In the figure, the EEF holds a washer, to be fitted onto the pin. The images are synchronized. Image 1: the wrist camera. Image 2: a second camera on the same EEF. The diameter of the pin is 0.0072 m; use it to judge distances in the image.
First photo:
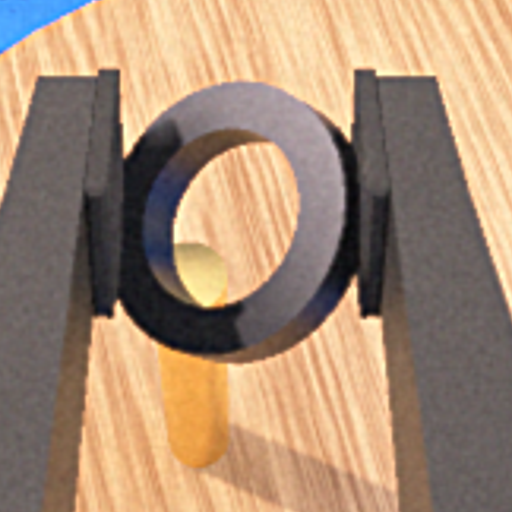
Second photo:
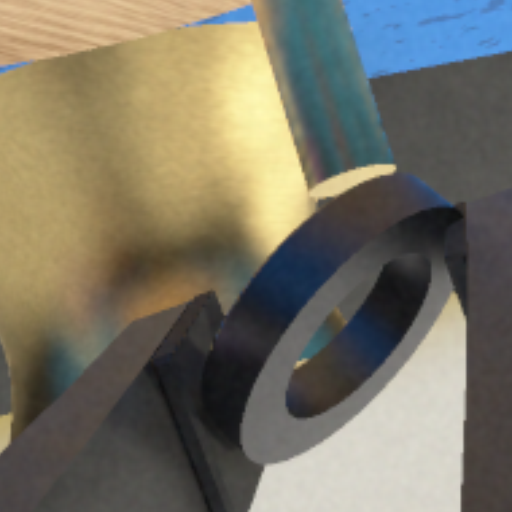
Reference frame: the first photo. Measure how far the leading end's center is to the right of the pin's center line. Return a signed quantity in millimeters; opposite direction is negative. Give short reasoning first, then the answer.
Leading end at (247, 228), pin at (187, 275)
Gap along the axis ≈ 7.8 mm
Pushed straight on, it lands at (246, 267)
Its miss has a component of 59.1 px to the right
Scale that way ≈ 10.85 px/mm
Offset = 59.1 / 10.85 = 5.4 mm
Final answer: 5.4
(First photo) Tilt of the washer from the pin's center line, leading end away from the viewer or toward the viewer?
Away
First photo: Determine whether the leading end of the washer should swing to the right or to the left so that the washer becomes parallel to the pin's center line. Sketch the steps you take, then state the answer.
Leading end at (247, 228)
10 mm back along its center line: (184, 201)
If it were straight, that would be at (247, 172)
The difference has a component of 64.3 px to the left
At about 12.11 px/mm, that's 64.3 / 12.11 = 5.3 mm
Its back end leans asin(5.3 / 10) = 32° that way, so its leading end points to the right
Final answer: Left
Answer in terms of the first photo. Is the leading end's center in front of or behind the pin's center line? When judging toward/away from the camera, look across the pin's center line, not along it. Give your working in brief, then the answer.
The first photo: leading end at (247, 228), pin at (187, 275)
The second photo: leading end at (319, 299), pin at (352, 181)
Let g be the gap along the axis, d the offset away from the first photo's camera, and s the offset to the right in the first photo
s ≈ 5.4 mm
In the first photo it looks 3.8 mm out along the axis: 0.43 g + 0.9 d - 0.04 s = 3.8
In the second photo it looks 8.0 mm out along the axis: 0.97 g + 0.22 d + 0.04 s = 8.0
Solving: g = 7.9 mm, d = 0.7 mm
Final answer: Behind
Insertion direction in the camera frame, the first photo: [0.00, 0.60, 0.80]
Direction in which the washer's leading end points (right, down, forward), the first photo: [0.53, 0.36, 0.77]
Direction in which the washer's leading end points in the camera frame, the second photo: [-0.73, -0.53, 0.42]
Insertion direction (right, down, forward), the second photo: [-0.31, -0.91, 0.28]
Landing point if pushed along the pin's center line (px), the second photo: (291, 205)
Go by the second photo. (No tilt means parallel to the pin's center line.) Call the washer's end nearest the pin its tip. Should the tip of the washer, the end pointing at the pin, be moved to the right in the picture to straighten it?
Yes
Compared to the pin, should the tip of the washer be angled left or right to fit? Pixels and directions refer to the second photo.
Right.
